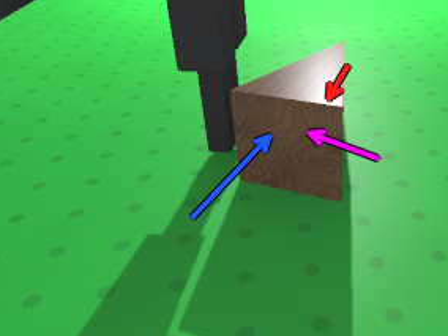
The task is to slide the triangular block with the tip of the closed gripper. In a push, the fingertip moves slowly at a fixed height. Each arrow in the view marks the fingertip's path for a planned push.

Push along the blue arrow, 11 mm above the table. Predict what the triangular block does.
It slides, and turns clockwise by about 55° (seen from above).
